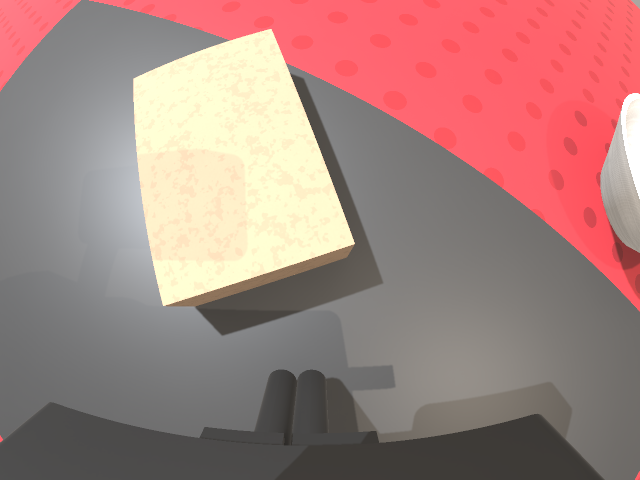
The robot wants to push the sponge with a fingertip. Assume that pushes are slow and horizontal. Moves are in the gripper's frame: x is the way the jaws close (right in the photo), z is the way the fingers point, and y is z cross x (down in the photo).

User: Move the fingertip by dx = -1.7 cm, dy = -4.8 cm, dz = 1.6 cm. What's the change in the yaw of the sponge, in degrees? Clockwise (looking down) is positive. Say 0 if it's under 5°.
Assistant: 0

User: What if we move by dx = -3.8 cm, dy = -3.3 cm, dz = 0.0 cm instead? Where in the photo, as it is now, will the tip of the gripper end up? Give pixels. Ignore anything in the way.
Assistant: (179, 294)
